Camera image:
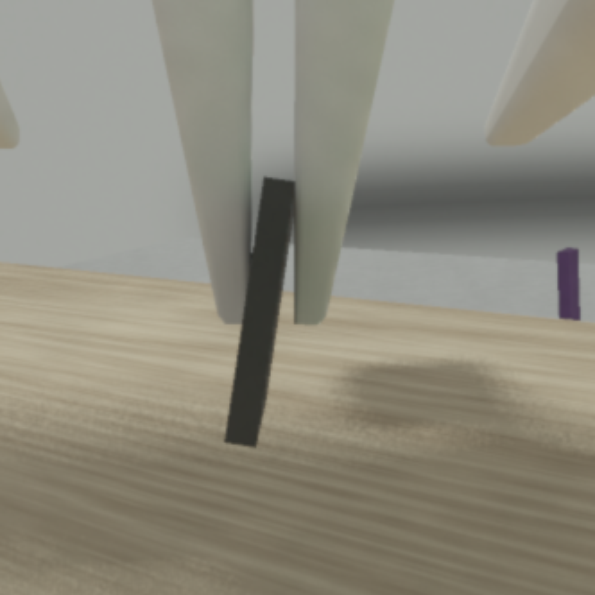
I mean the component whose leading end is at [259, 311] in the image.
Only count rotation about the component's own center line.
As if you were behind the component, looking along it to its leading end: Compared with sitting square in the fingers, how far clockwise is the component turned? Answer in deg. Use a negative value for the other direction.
-8
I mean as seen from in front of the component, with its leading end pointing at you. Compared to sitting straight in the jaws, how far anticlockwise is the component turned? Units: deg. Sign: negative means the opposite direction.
-8
